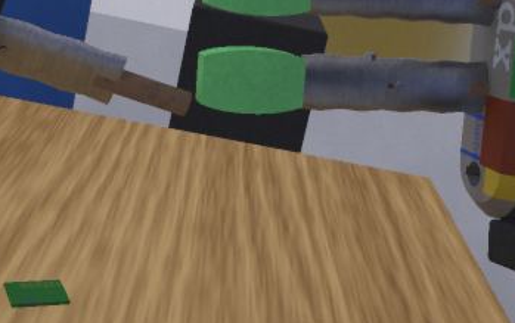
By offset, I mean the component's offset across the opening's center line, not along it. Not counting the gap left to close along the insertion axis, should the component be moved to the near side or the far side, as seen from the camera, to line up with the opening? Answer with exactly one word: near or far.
far
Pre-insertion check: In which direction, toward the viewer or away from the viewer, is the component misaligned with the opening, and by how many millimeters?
Toward the viewer, 2.1 mm
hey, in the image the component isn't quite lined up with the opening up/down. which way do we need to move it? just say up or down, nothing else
down
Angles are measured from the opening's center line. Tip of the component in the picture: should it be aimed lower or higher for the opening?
higher
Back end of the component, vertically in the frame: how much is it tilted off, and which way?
17°, up
